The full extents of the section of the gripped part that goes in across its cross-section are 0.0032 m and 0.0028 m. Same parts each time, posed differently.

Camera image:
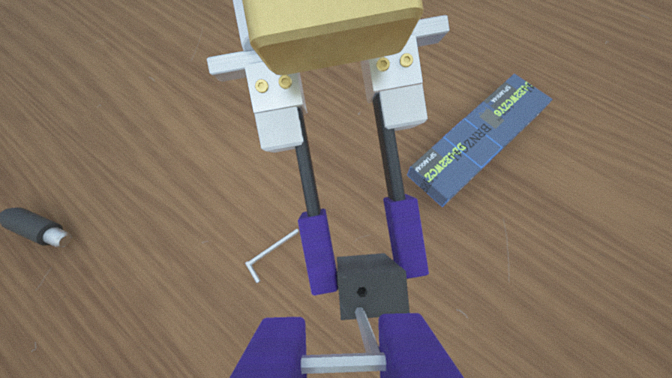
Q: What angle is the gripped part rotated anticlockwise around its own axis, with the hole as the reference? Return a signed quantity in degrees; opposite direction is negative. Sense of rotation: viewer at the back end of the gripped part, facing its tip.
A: -2.6
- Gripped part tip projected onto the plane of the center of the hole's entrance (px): [359, 311]

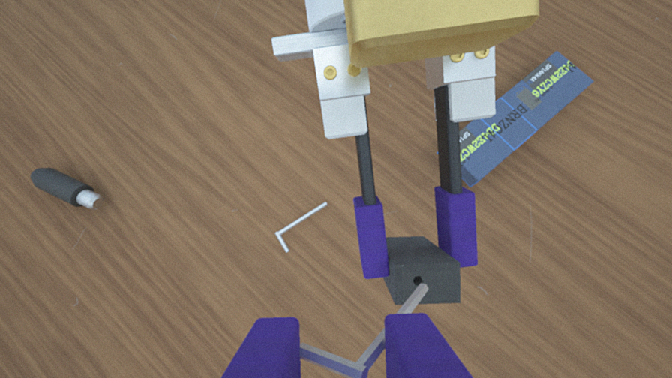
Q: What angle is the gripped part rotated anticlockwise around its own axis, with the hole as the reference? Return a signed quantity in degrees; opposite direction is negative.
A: 0.0
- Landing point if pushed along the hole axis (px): [414, 274]

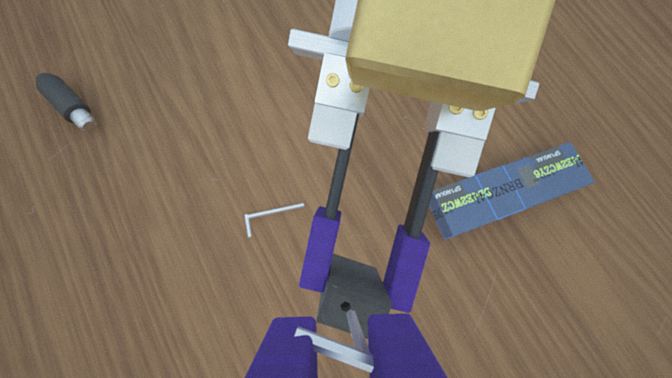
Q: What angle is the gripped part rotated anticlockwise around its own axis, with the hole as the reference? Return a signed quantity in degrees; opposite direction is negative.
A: -1.3
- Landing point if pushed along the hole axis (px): [350, 307]

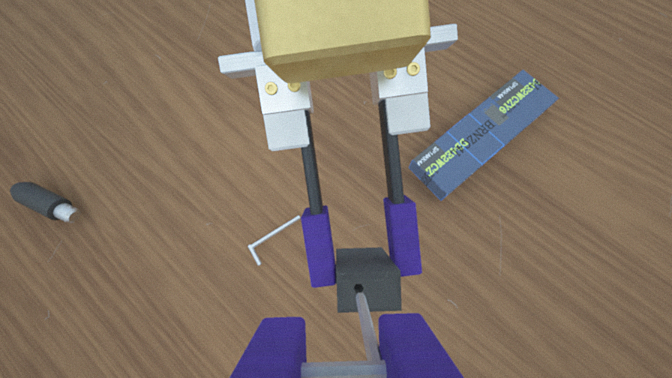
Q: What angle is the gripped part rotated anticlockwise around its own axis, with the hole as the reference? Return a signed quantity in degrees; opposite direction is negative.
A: 0.0
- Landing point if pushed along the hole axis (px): [358, 288]

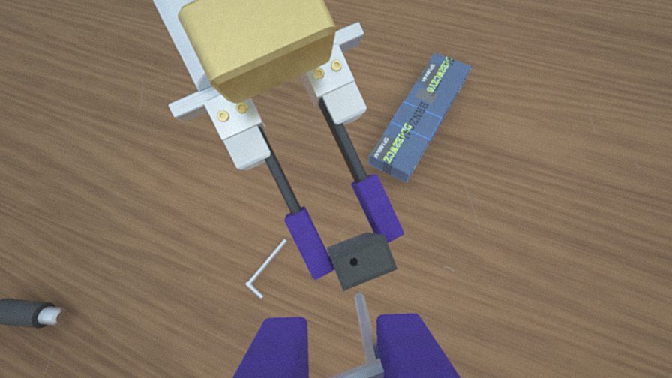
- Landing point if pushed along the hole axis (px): [352, 285]

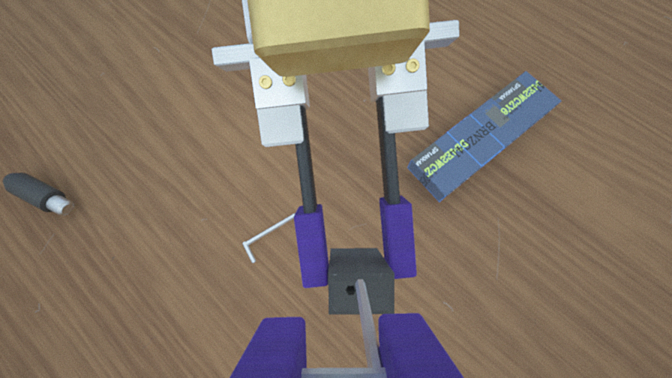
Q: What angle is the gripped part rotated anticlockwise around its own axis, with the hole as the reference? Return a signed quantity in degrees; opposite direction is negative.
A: -0.2
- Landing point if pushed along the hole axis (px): [358, 277]

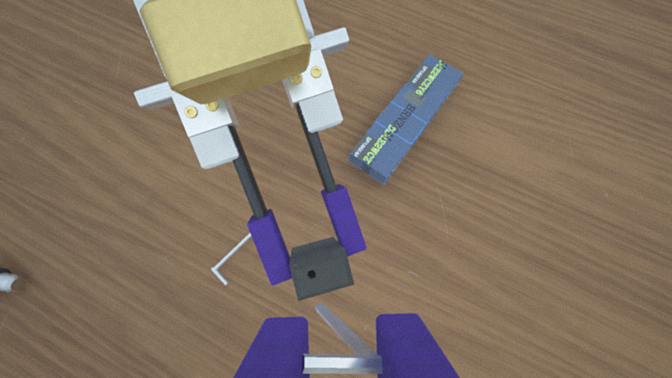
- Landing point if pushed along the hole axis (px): [316, 288]
